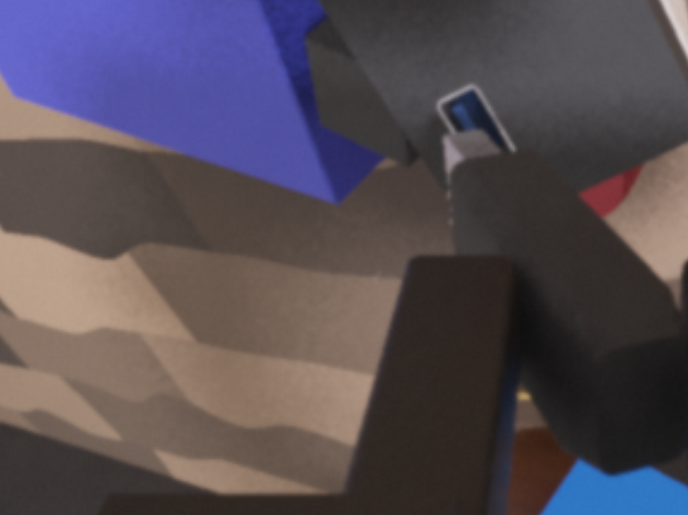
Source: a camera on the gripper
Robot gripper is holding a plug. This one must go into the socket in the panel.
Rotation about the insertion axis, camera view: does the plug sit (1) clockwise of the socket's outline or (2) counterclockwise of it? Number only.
1

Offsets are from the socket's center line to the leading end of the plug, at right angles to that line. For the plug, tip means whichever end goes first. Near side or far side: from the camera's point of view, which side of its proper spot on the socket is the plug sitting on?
Near side

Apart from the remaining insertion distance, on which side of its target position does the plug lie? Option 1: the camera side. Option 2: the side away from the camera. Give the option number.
1

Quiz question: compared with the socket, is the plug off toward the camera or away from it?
Toward it

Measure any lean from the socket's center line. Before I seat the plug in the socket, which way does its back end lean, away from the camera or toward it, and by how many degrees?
Toward the camera, by 9.2 degrees.

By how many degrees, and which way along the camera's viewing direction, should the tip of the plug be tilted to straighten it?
9.2° toward the camera

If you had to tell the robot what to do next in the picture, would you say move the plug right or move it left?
I'd say move it right.

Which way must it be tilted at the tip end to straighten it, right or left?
right
